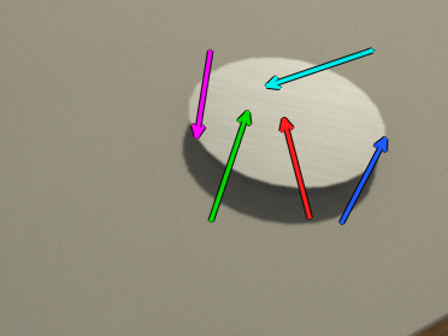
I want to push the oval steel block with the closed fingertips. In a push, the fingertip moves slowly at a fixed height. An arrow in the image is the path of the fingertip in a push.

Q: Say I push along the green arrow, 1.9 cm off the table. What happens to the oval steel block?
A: It slides, and turns clockwise by about 30° (seen from above).
